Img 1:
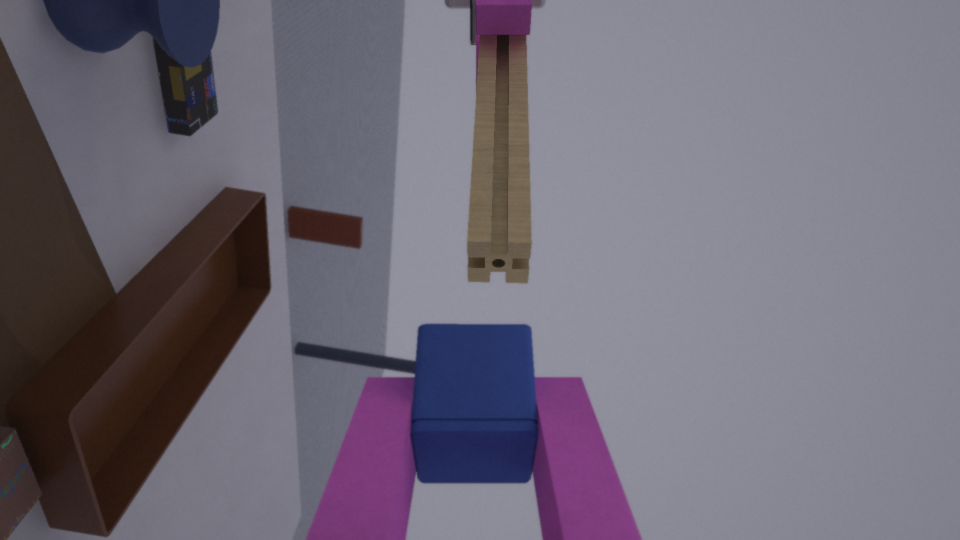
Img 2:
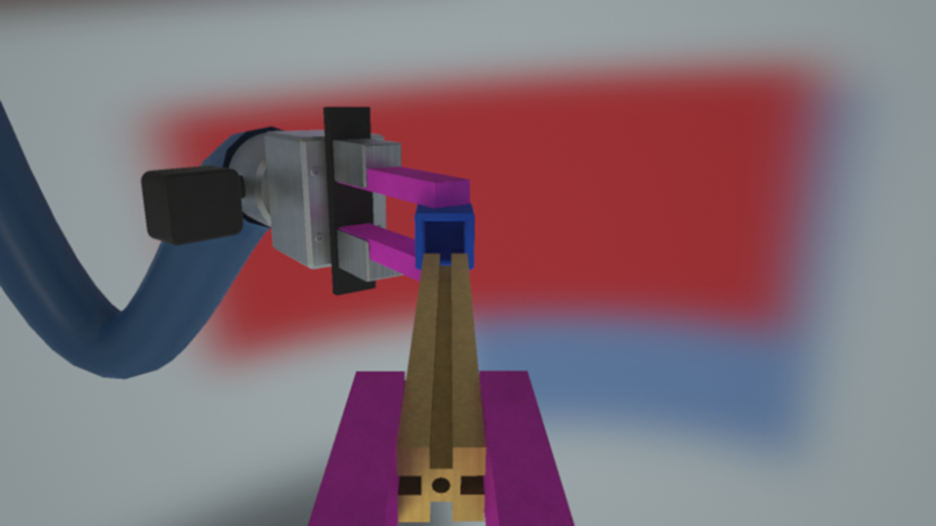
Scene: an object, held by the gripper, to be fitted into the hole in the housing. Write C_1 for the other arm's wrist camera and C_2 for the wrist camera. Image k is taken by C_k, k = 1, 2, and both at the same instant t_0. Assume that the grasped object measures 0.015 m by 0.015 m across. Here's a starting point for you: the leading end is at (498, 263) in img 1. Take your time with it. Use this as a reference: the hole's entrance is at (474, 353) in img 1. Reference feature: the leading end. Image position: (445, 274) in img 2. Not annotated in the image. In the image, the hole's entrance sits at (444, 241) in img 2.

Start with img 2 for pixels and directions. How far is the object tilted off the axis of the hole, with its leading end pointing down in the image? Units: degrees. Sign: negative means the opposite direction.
-2
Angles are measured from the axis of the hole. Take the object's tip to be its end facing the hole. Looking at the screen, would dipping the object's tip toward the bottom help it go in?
Yes
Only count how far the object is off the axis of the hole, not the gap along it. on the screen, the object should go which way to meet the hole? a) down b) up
b
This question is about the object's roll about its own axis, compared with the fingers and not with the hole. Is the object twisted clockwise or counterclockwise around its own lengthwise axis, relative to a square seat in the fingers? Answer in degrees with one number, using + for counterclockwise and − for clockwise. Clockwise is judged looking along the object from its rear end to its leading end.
0
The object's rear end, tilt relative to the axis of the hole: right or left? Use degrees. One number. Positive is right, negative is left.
-1
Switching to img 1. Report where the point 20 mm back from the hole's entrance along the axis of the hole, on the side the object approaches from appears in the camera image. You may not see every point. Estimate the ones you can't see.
(474, 281)
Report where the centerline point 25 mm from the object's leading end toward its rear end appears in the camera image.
(499, 191)
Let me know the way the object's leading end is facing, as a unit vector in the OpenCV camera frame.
[-0.03, 0.77, -0.64]
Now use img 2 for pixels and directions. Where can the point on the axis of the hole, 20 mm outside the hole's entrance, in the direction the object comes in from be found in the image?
(444, 254)
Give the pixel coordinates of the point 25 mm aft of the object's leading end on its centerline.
(444, 300)
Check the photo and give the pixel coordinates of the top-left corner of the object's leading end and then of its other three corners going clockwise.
(423, 253), (467, 253), (466, 294), (424, 294)
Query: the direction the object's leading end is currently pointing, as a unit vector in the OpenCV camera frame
[-0.03, -0.30, 0.95]
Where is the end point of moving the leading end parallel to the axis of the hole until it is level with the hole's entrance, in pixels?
(445, 255)
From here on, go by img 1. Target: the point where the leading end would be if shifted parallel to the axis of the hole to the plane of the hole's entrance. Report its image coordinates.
(501, 354)
